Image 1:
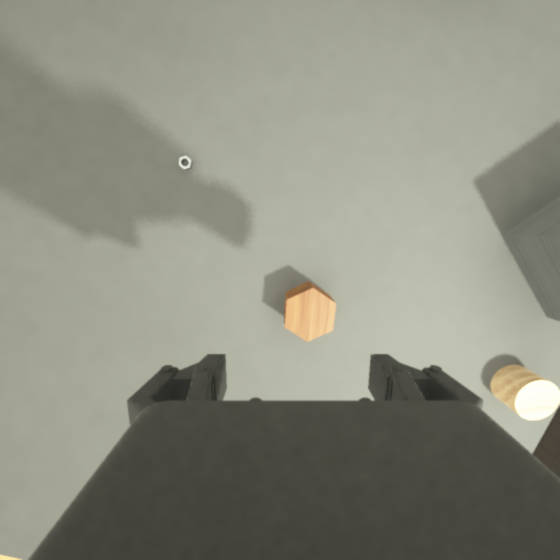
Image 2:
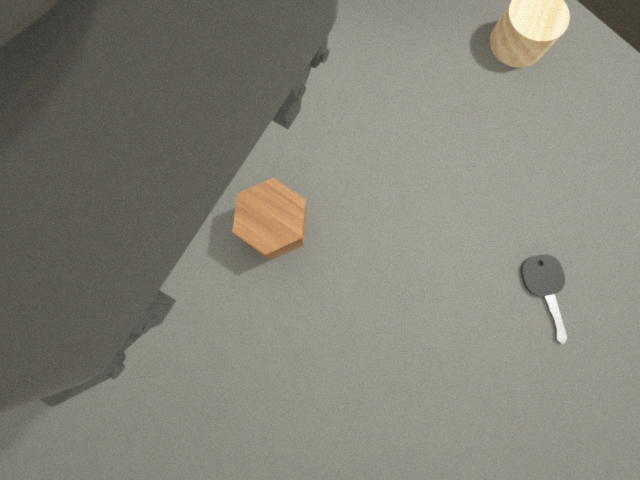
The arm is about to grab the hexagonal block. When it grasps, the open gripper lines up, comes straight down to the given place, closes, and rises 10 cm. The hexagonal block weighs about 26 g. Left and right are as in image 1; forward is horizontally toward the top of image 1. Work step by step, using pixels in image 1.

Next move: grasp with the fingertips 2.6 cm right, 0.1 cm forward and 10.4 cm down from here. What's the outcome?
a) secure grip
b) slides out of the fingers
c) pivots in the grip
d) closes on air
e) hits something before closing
Open fingertips: [277, 308] and [357, 308]
Their height above the table: 1.3 cm
Way in: clear.
The fingers overlap it by 1.6 cm from their tips.
Width at the pads: 4.1 cm
Once gripped, the pads press on it head-on.
Weight: about 26 g
Center of mass: [308, 310], 0.1 cm horizontally from the middle of where it's gripped
The pads can hold that.
Answer: a
